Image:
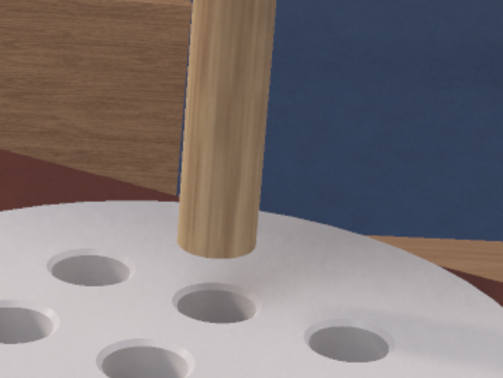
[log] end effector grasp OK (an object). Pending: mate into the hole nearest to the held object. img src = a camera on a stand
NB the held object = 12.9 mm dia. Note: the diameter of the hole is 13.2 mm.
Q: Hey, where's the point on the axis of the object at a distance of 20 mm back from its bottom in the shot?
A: (225, 128)
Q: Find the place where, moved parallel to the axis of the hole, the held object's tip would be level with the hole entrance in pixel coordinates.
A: (211, 301)
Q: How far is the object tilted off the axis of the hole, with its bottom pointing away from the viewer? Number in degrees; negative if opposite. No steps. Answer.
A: -0.2
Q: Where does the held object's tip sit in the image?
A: (216, 242)
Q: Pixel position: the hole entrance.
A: (217, 302)
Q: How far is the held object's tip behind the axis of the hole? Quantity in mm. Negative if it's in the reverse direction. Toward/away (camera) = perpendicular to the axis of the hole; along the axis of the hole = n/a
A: 0
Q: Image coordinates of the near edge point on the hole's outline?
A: (215, 320)
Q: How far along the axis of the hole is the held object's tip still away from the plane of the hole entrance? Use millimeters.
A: 11 mm
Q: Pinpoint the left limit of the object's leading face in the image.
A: (177, 239)
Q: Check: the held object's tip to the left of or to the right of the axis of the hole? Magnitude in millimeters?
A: 1 mm left
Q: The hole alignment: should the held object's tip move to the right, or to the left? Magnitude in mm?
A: 1 mm right
